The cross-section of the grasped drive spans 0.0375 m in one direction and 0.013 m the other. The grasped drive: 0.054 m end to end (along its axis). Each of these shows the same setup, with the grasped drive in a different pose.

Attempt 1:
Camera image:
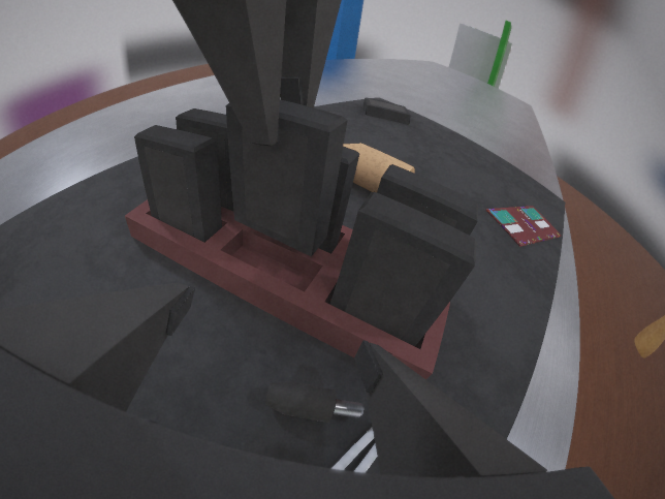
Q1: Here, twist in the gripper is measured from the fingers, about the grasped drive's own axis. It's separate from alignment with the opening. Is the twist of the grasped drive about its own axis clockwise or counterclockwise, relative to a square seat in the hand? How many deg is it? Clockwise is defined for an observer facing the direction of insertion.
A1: 0.0°

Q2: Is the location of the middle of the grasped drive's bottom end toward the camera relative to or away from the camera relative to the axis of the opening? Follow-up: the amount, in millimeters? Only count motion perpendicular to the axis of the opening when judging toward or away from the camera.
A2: away, 7.1 mm

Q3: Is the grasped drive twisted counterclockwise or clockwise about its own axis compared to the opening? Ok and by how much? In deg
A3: clockwise, 2.0°
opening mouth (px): (270, 257)

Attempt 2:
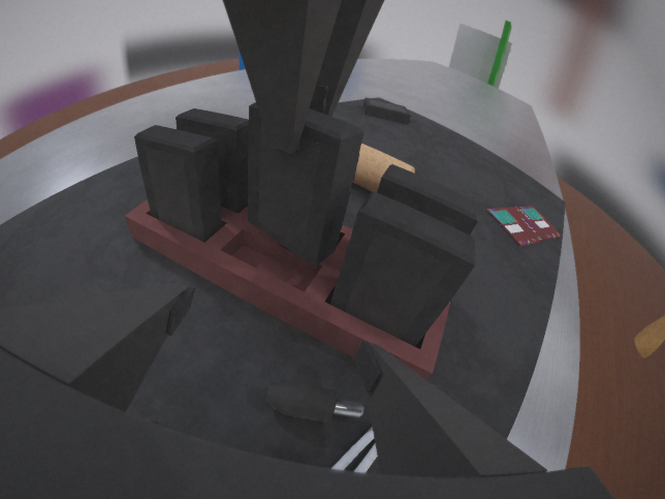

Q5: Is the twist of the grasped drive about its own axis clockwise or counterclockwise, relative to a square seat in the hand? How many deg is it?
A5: clockwise, 12.8°

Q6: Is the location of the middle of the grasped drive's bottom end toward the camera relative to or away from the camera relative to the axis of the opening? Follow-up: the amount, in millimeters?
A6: away, 5.1 mm

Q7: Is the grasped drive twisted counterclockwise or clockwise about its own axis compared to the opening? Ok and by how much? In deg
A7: clockwise, 12.6°
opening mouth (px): (270, 257)
